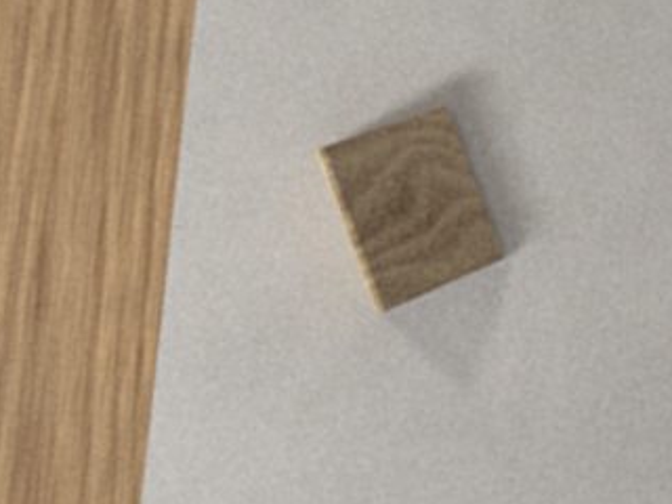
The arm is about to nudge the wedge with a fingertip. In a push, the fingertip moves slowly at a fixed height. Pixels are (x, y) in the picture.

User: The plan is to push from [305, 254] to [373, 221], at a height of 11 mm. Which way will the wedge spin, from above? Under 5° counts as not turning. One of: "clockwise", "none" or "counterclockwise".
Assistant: none
